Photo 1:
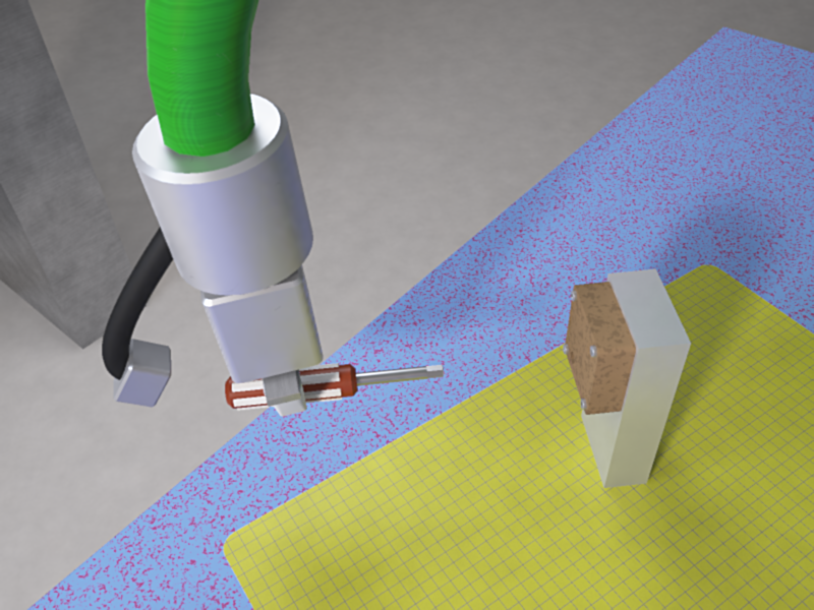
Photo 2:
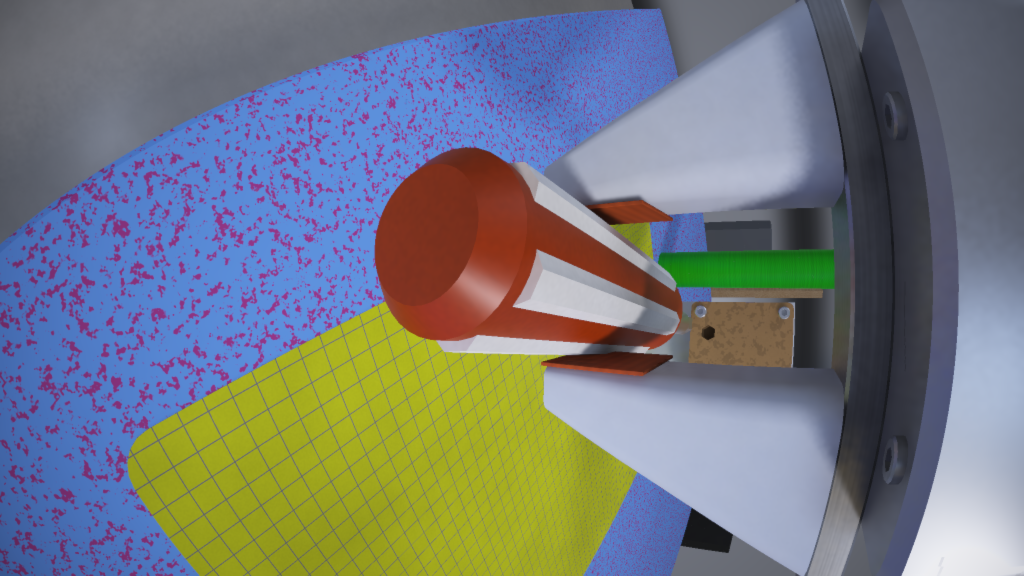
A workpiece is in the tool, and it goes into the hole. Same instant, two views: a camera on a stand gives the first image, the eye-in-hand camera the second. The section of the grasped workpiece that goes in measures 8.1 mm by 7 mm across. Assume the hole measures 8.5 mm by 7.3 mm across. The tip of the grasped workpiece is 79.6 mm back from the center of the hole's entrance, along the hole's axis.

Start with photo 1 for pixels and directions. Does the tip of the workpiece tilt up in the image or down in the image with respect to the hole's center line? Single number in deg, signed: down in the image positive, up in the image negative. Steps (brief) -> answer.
Tip at x=443, y=370
50 mm back along its center line: x=361, y=379
If it were straight, that would be at x=361, y=379
The difference has a component of 0.1 px up in the image
At about 1.66 px/mm, that's 0.1 / 1.66 = 0.1 mm
Its rear end leans asin(0.1 / 50) = 0° that way
Final answer: 0
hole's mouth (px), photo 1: x=572, y=357
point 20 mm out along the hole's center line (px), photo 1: x=540, y=360
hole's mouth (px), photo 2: x=708, y=332
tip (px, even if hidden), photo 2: x=683, y=324
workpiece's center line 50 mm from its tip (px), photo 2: x=649, y=311
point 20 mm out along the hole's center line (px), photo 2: x=703, y=331
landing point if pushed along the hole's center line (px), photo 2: x=708, y=332
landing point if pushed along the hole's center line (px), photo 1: x=572, y=357
